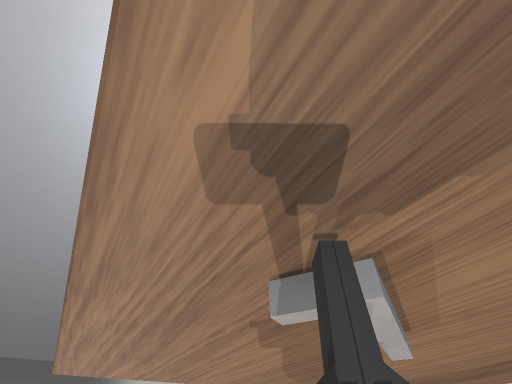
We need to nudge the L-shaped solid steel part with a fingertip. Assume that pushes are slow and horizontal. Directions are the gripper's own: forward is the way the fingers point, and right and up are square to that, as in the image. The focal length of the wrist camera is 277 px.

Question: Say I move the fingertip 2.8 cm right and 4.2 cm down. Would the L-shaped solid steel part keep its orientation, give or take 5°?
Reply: Yes

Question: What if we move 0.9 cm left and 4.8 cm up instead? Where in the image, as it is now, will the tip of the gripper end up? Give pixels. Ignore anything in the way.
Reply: (329, 182)
